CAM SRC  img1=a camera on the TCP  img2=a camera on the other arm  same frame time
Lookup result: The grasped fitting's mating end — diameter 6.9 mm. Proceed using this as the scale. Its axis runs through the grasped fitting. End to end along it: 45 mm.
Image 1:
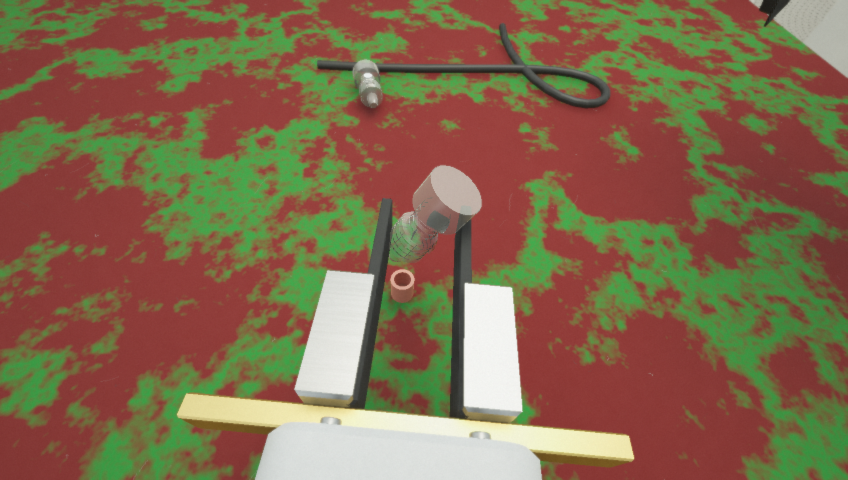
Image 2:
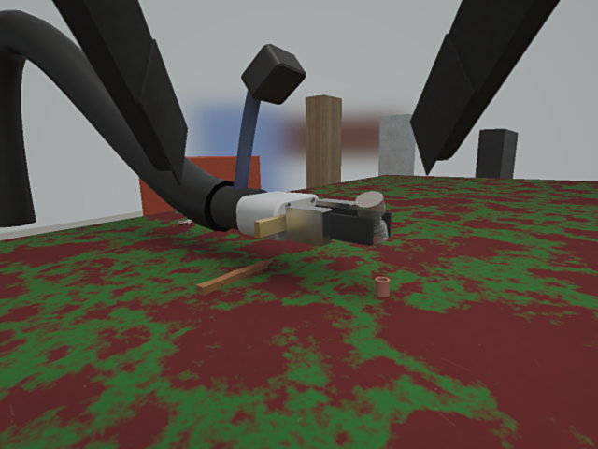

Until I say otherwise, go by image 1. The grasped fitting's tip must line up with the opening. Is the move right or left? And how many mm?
4.0 mm right
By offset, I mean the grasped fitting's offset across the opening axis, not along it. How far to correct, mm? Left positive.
-4.0 mm
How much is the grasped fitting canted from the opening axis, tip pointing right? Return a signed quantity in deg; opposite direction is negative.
-27
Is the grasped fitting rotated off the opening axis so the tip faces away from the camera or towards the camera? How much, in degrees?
2° away
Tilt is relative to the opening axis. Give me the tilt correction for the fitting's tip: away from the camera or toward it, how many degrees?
Toward the camera, 2°
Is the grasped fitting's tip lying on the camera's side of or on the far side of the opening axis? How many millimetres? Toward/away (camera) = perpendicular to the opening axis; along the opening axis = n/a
4.7 mm to the camera's side
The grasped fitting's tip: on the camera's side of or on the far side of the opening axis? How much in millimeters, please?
4.7 mm to the camera's side
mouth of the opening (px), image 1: (402, 279)
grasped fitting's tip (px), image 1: (393, 257)
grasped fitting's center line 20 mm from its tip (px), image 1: (417, 231)
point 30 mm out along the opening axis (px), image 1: (403, 239)
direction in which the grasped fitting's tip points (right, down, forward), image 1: [-0.50, 0.51, 0.70]
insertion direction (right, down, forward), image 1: [-0.05, 0.61, 0.79]
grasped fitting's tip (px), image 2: (379, 247)
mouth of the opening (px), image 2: (382, 279)
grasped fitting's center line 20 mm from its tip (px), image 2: (375, 227)
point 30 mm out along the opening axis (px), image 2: (383, 242)
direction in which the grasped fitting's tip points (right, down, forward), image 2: [0.29, 0.79, 0.54]
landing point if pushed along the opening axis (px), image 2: (378, 276)
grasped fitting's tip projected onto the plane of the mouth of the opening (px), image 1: (393, 288)
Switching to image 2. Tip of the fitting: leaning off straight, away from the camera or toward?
Away
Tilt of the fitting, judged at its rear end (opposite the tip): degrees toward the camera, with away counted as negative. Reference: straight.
25°
